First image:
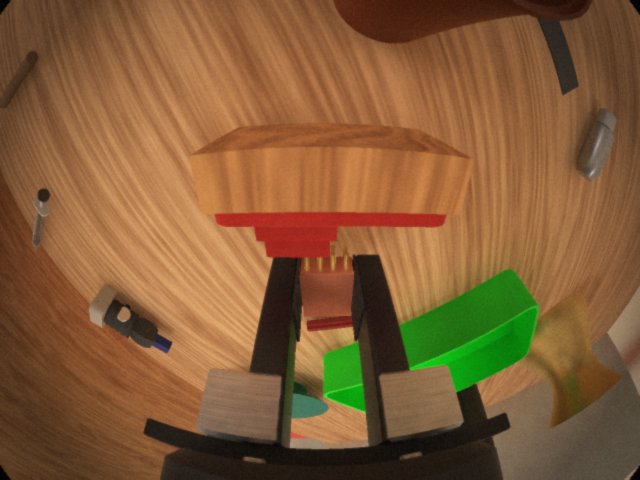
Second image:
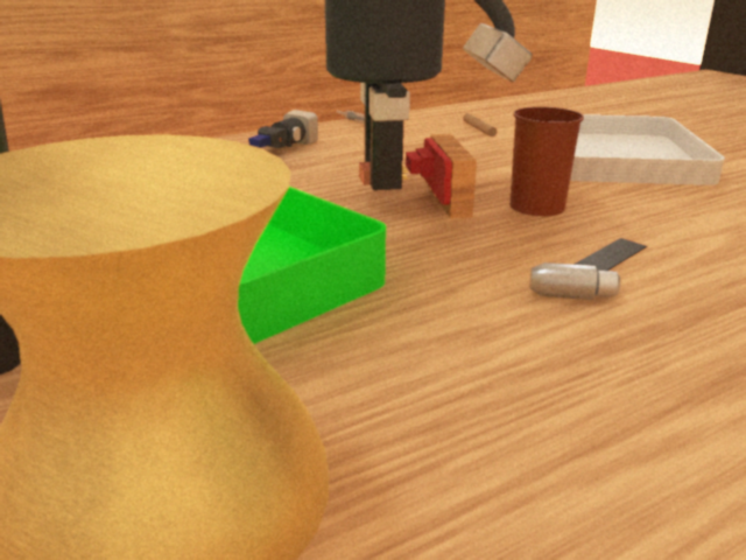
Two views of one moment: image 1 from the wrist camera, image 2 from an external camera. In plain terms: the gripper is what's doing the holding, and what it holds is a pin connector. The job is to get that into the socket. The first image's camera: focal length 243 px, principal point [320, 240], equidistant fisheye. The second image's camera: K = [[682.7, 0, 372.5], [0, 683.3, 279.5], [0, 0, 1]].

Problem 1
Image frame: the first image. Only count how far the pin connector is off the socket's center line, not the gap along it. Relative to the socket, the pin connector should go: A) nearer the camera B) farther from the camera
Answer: A
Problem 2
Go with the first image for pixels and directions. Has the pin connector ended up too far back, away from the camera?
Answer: Yes
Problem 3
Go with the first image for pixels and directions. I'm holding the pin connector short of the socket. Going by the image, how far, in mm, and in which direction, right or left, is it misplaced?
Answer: 10.1 mm, right
